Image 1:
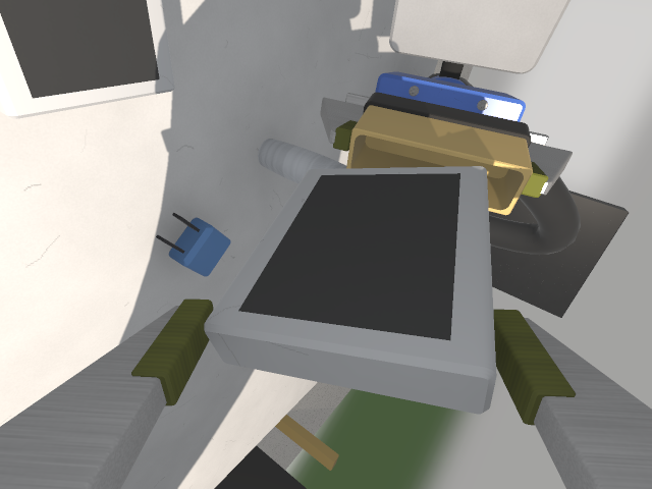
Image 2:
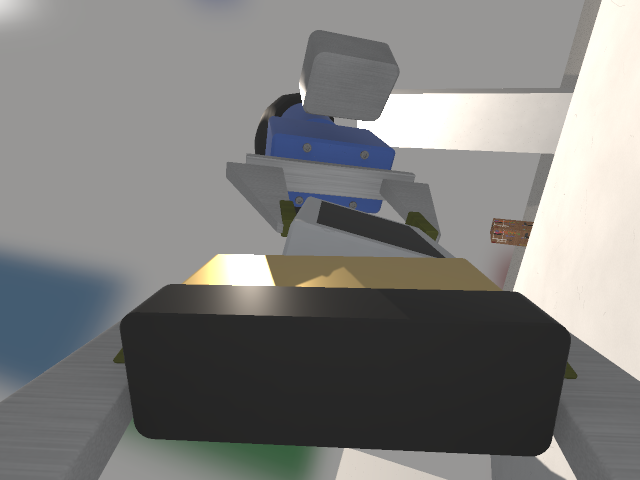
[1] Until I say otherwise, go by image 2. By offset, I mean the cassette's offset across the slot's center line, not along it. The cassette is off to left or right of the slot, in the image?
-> Right
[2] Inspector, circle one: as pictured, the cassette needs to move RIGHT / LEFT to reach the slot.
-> Left
